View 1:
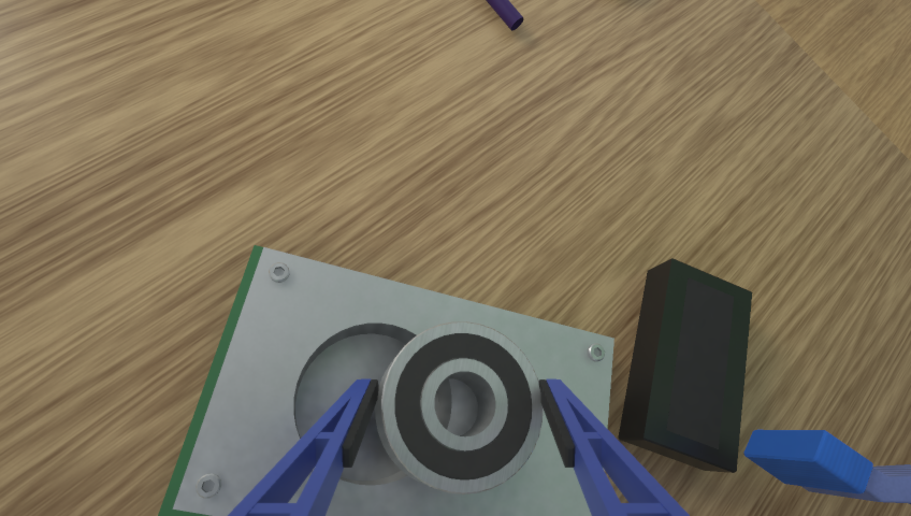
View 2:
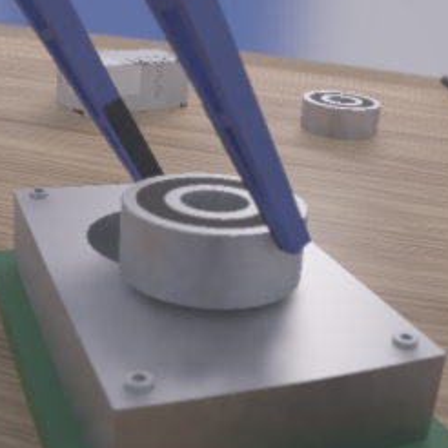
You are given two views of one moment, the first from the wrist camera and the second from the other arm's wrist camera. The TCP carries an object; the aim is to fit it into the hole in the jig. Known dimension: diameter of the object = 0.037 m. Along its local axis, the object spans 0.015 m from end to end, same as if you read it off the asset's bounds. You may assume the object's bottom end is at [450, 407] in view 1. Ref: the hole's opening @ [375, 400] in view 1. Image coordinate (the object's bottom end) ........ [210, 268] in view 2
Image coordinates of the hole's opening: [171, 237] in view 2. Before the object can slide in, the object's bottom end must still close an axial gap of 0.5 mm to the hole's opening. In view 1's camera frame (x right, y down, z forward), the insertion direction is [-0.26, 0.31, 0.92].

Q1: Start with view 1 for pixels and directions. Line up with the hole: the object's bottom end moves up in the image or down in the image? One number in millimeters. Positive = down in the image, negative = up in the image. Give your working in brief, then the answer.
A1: Leading end at [450, 407], hole at [375, 400]
Gap along the axis ≈ 0.5 mm
Pushed straight in, it lands at [450, 407]
Its miss has a component of 6.2 px down in the image
Scale that way ≈ 4.24 px/mm
Offset = 6.2 / 4.24 = 1.5 mm
So: -1.5
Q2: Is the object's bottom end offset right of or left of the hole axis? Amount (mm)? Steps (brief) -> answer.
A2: Leading end at [450, 407], hole at [375, 400]
Gap along the axis ≈ 0.5 mm
Pushed straight in, it lands at [450, 407]
Its miss has a component of 74.5 px right
Scale that way ≈ 4.05 px/mm
Offset = 74.5 / 4.05 = 18.4 mm
So: right, 18.4 mm
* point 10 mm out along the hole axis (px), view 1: [380, 397]
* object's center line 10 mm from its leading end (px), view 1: [460, 404]
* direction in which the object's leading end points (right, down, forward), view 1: [-0.24, 0.32, 0.92]
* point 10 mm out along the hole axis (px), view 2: [174, 194]
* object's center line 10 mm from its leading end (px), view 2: [213, 222]
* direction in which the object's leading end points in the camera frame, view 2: [-0.08, 0.97, 0.25]
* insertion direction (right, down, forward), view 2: [-0.08, 0.96, 0.27]
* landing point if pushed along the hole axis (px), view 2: [209, 270]
